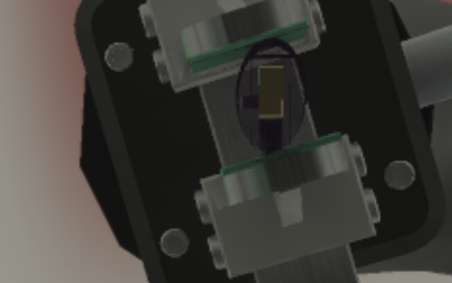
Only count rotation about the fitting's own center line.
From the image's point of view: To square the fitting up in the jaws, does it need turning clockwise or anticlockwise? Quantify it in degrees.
Anticlockwise, 17°
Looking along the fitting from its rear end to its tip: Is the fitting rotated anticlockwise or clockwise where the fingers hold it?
Anticlockwise
